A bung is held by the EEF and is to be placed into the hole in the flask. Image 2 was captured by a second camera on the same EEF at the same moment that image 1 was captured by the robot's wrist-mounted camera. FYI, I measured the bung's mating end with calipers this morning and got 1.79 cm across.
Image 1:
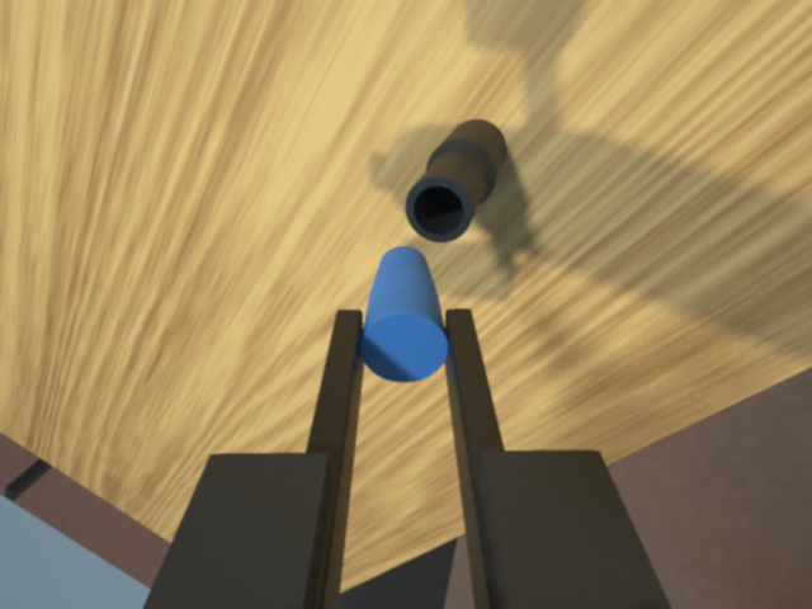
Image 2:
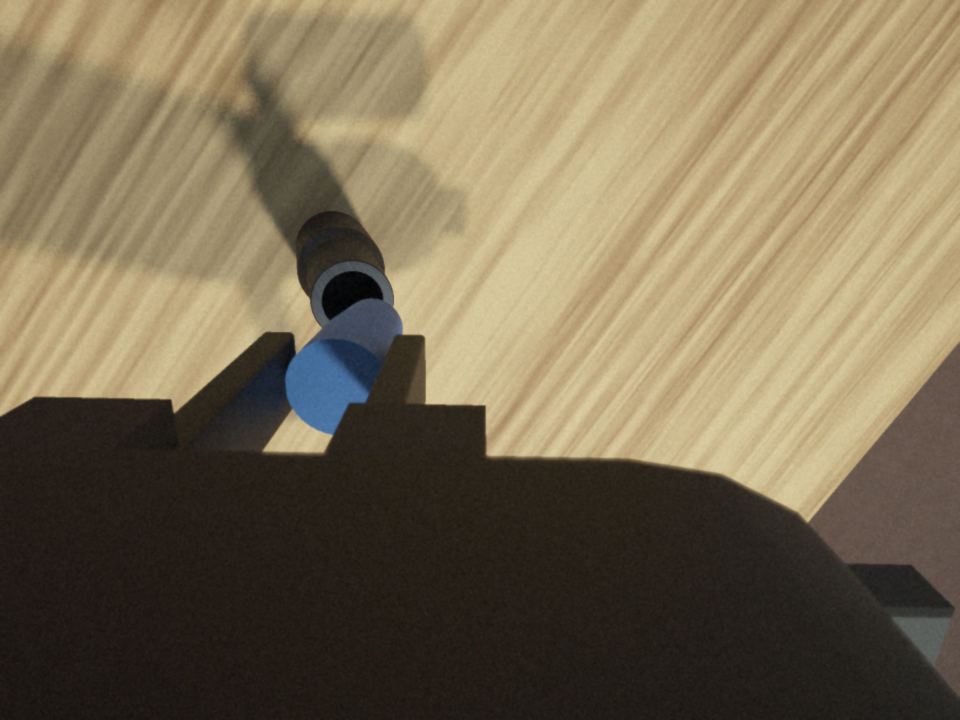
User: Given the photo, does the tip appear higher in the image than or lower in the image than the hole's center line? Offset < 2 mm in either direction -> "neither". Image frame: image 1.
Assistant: Lower

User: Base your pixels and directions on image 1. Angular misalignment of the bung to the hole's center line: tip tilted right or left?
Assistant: Left

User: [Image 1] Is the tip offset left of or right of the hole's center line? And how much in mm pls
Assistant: Left, 1.4 mm

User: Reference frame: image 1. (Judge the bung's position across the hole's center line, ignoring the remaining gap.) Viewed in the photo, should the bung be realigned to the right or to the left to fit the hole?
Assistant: Right
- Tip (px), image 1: [403, 268]
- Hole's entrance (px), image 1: [438, 211]
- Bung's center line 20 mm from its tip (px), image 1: [403, 306]
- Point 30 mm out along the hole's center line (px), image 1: [416, 245]
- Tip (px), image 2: [373, 327]
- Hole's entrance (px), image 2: [353, 301]
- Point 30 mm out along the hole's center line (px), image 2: [364, 331]
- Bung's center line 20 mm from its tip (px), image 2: [357, 355]
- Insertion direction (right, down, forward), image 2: [-0.28, -0.34, 0.90]
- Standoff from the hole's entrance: 38.4 mm
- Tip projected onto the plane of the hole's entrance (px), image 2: [357, 289]
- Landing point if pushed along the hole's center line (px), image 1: [433, 220]
